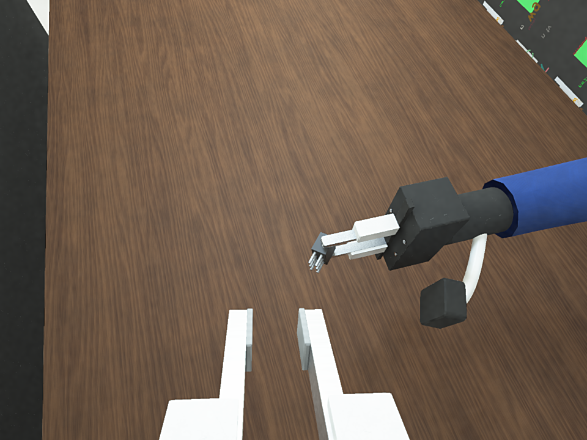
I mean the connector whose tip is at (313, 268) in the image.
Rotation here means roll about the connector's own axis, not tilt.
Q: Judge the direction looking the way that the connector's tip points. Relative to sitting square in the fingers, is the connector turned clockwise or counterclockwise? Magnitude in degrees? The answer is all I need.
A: 12° clockwise
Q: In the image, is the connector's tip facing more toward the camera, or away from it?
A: toward
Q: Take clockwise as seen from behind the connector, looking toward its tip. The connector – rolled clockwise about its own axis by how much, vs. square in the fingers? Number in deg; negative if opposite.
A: 12
